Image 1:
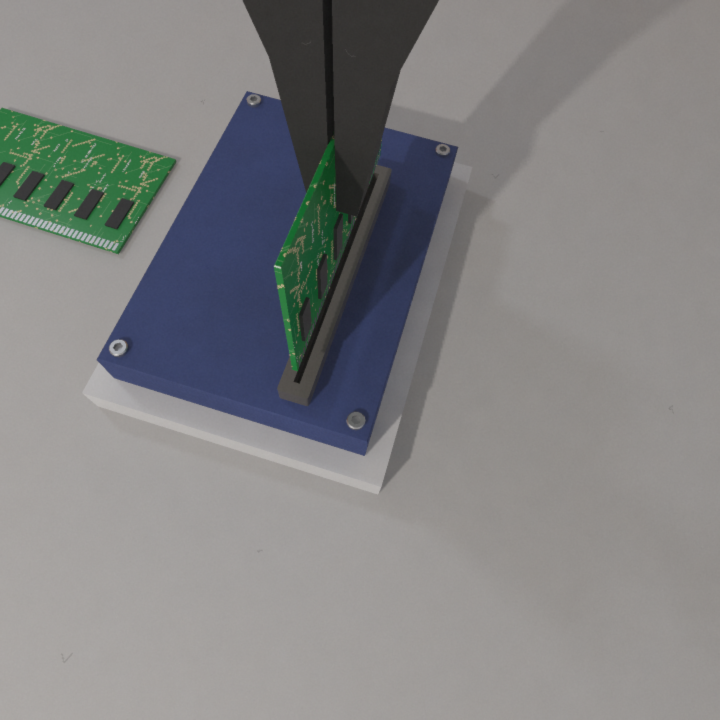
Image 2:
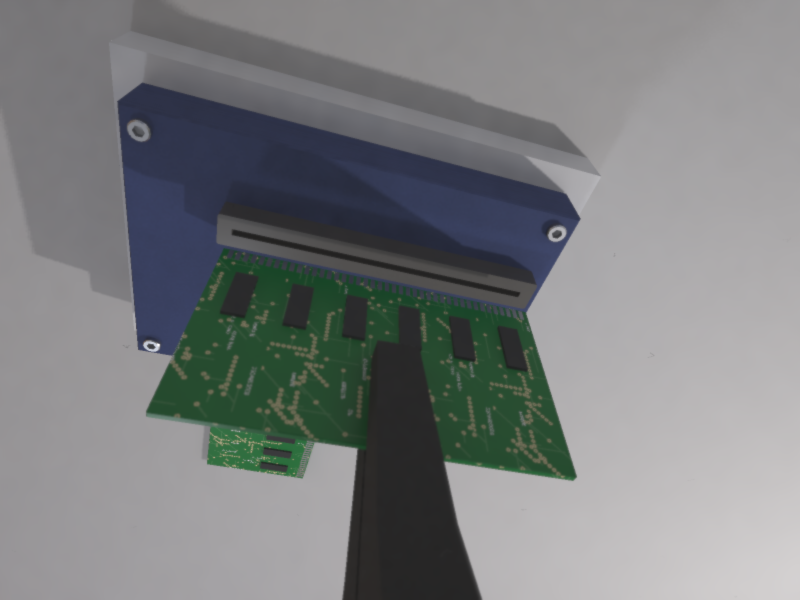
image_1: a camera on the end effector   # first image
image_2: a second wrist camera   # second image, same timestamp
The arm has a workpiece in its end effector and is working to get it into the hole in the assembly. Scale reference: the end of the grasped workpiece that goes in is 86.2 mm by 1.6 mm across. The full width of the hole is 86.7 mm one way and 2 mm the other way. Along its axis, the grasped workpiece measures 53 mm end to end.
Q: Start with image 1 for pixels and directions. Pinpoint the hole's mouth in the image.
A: (340, 267)
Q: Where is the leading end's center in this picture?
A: (340, 252)
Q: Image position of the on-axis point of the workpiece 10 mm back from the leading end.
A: (341, 233)
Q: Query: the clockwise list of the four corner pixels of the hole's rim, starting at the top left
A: (372, 175), (377, 177), (301, 378), (295, 377)
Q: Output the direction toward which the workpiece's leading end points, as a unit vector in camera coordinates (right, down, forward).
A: [-0.05, 0.41, 0.91]
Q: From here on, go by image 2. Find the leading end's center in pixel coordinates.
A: (382, 283)
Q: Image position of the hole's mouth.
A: (383, 265)
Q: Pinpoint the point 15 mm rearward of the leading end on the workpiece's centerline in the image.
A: (381, 319)
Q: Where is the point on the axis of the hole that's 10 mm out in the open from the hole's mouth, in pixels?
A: (382, 286)
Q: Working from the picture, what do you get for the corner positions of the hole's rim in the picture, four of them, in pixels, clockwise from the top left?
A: (237, 230), (515, 291), (513, 296), (237, 236)
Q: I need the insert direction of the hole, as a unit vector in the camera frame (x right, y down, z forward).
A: [-0.01, -0.63, 0.77]
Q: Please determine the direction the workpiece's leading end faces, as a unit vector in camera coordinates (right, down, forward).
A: [-0.01, -0.64, 0.77]
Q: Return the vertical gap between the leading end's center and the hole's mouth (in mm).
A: 8.8
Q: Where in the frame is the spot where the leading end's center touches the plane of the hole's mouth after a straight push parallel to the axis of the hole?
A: (383, 265)
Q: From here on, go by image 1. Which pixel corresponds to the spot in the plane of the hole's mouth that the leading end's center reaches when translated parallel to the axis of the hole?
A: (340, 267)
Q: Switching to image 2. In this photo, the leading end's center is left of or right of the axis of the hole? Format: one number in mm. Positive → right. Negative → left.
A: 0.0
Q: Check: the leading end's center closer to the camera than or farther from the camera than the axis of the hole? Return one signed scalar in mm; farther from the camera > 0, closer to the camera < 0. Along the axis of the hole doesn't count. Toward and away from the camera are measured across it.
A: 0.0
